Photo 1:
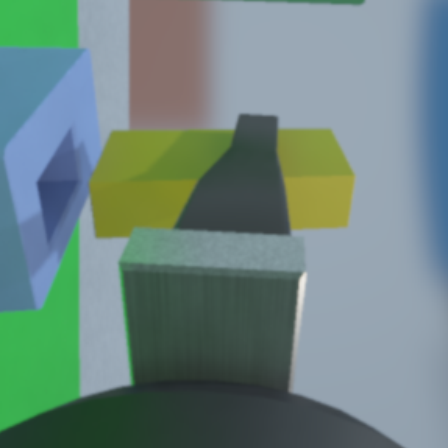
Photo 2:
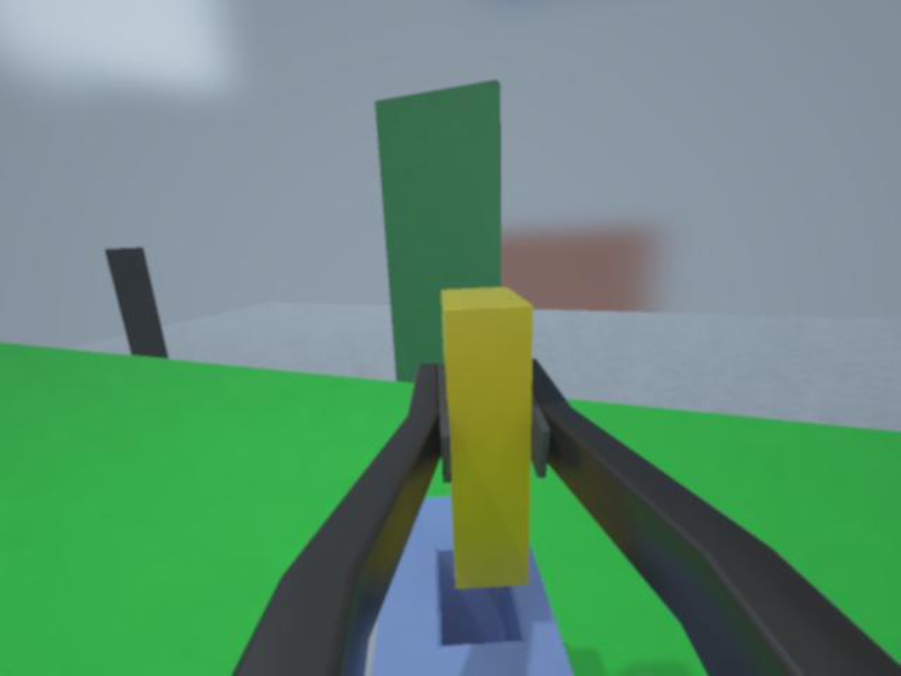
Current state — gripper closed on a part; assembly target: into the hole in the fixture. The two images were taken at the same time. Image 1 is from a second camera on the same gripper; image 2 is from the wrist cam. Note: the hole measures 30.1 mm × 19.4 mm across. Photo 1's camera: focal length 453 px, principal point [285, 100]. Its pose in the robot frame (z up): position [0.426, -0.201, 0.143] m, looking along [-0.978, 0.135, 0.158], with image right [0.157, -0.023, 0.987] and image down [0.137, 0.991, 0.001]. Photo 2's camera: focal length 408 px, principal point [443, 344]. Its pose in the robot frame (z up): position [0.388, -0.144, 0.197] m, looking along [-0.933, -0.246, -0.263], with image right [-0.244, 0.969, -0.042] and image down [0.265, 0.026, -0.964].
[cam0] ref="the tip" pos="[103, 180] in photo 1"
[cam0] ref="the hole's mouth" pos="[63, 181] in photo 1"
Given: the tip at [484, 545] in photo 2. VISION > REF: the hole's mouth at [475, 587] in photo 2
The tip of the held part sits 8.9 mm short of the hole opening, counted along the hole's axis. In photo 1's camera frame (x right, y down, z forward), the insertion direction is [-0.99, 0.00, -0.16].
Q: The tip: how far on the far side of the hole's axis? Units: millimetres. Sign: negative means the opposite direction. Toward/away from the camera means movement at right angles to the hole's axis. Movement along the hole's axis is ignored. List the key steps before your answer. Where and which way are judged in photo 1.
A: Photo 1: tip at [103, 180], hole at [63, 181]
Photo 2: tip at [484, 545], hole at [475, 587]
Let g be the gap along the axis, d the offset away from photo 1's camera, and s the offset downward in photo 1
s ≈ 0.0 mm
In photo 1 it looks 10.4 mm out along the axis: 0.96 g + 0.29 d = 10.4
In photo 2 it looks 3.0 mm across the axis (right is positive): 0.48 d + 0.88 s = 3.0
Solving: g = 8.9 mm, d = 6.2 mm
So: +6.2

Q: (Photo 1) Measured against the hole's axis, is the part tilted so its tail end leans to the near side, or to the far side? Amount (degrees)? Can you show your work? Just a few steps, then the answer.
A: If it were straight, the part would be seen about 77° from end-on
It's seen about 77° from end-on
Its tail end leans 77 - 77 = 0°
So: 0°

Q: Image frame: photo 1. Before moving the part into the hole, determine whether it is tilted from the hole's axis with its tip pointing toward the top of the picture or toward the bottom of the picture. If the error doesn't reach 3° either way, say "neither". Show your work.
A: Tip at [103, 180]
50 mm back along its center line: [276, 176]
If it were straight, that would be at [276, 176]
The difference has a component of 0.0 px toward the top of the picture
At about 3.33 px/mm, that's 0.0 / 3.33 = 0.0 mm
Its tail end leans asin(0.0 / 50) = 0° that way
So: neither

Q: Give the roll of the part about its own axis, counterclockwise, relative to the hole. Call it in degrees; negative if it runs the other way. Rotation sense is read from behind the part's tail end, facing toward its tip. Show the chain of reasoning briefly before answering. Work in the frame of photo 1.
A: Across its tip, its midline runs from [100, 153] to [106, 206]
Matched to the hole, that would run from [100, 153] to [106, 206]
So it's rolled about 0°
So: 0
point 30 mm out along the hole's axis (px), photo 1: [177, 178]
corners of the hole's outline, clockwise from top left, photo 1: [74, 124], [81, 180], [50, 248], [38, 183]
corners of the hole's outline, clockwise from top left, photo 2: [438, 548], [501, 544], [522, 637], [441, 643]
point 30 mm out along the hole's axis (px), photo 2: [472, 491]
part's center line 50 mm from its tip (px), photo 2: [481, 375]
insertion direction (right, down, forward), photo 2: [0.04, 0.96, 0.26]
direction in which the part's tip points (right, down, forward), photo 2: [0.04, 0.96, 0.26]
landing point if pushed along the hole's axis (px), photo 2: [485, 571]
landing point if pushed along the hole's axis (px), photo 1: [70, 181]
